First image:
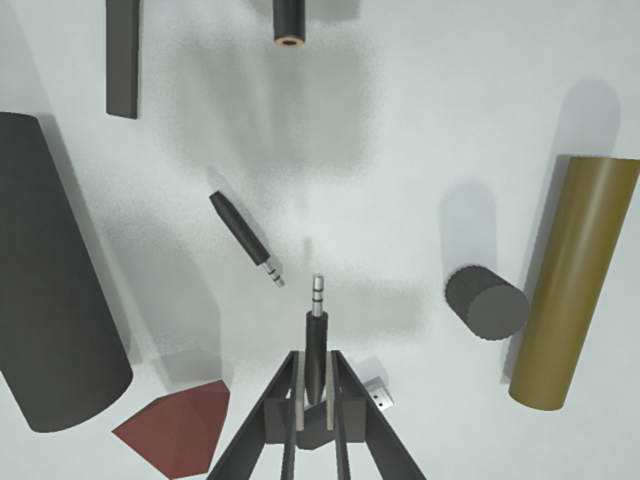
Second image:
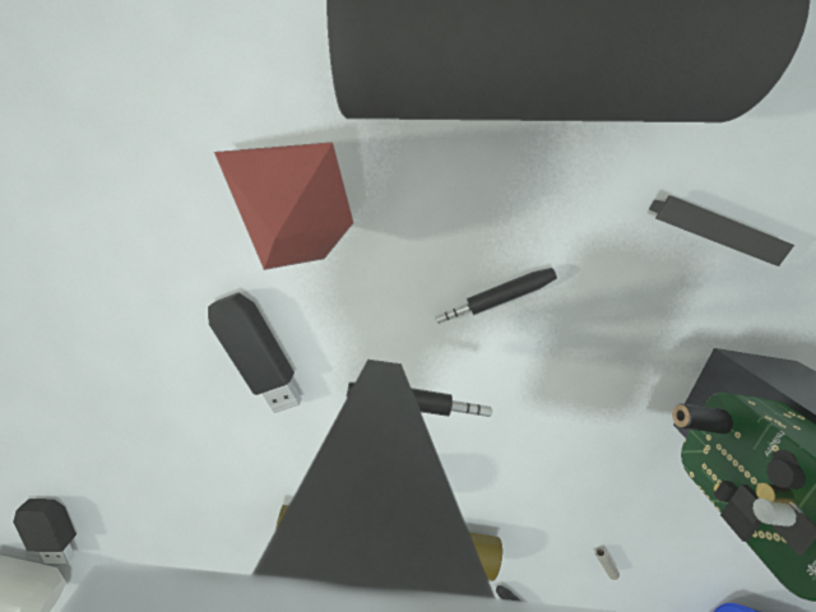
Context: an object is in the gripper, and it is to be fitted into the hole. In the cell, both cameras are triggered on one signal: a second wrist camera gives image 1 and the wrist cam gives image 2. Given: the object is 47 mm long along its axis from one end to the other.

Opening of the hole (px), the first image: (289, 42)
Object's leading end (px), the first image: (318, 274)
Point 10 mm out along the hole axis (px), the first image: (290, 85)
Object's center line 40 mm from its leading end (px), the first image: (314, 382)
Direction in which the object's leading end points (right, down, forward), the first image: [0.03, -0.96, -0.27]
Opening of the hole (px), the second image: (680, 415)
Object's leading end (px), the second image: (491, 411)
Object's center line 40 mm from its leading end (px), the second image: (370, 392)
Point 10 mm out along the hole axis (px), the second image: (652, 411)
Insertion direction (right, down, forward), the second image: [0.99, 0.15, 0.07]
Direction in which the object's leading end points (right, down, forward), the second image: [0.98, 0.17, 0.08]
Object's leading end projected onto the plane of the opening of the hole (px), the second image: (672, 437)
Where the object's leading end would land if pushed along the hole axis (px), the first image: (320, 41)
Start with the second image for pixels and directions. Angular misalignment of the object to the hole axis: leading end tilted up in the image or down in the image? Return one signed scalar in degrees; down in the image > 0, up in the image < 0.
1.0
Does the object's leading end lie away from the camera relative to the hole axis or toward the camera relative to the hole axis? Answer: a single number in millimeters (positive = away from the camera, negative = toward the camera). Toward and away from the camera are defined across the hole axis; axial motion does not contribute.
3.5
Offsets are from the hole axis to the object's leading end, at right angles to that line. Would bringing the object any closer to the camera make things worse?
No
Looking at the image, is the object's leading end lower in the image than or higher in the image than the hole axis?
Lower
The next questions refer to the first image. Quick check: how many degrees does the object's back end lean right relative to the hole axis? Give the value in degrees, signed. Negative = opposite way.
-1.3
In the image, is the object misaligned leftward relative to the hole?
No
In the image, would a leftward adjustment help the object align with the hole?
Yes
